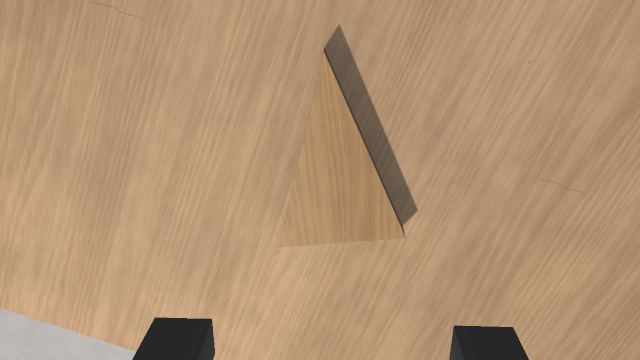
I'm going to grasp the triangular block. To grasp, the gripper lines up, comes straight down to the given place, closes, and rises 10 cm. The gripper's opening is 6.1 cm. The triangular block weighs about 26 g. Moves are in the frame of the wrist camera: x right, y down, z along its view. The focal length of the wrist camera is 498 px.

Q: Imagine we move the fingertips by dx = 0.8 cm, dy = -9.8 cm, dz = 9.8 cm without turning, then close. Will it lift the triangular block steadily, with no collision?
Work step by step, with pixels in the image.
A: Open fingertips: [276, 53] and [411, 54]
Their height above the table: 0.7 cm
Way in: clear.
The fingers overlap it by 0.6 cm from their tips.
Width at the pads: 0.3 cm
Once gripped, the pads press on it about 20° from head-on.
Weight: about 26 g
Center of mass: [336, 180], 6.0 cm horizontally from the middle of where it's gripped
The pads can hold that.
Answer: Yes.
